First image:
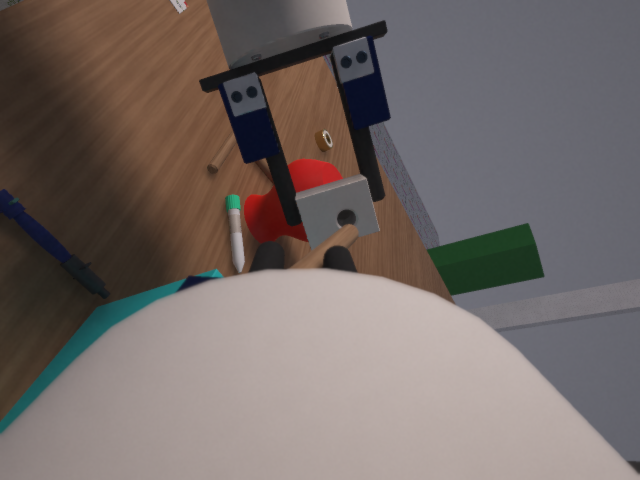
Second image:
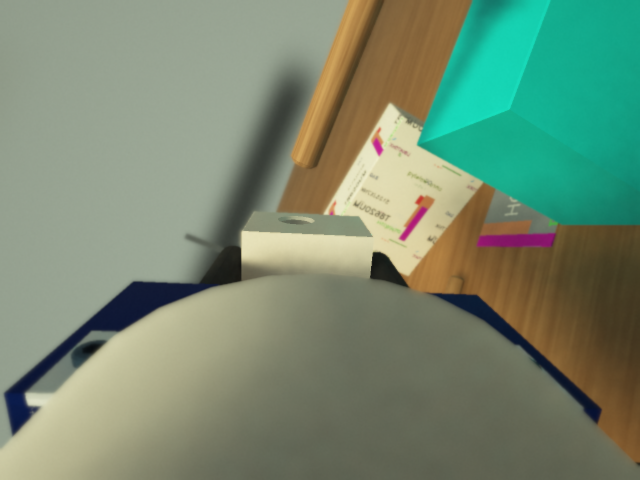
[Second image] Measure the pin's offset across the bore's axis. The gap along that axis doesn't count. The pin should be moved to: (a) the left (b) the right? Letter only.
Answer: a

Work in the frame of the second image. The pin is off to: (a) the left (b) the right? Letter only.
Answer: b

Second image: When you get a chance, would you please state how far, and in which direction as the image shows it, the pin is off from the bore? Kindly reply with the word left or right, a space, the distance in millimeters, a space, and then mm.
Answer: right 1.2 mm

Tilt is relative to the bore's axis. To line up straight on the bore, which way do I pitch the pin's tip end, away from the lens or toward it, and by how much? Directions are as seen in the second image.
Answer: Toward the lens, 8°

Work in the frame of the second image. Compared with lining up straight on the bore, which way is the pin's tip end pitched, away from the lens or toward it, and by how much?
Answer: Away from the lens, 8°

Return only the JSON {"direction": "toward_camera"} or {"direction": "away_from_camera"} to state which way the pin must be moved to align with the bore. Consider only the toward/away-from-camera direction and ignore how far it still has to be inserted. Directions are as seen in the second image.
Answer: {"direction": "toward_camera"}

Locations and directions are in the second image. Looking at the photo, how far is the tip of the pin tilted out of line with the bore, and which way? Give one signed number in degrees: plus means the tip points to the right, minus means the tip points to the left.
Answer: -19°

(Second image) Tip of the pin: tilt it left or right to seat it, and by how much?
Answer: Right by 19°

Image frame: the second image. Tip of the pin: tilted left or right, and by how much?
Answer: Left by 19°
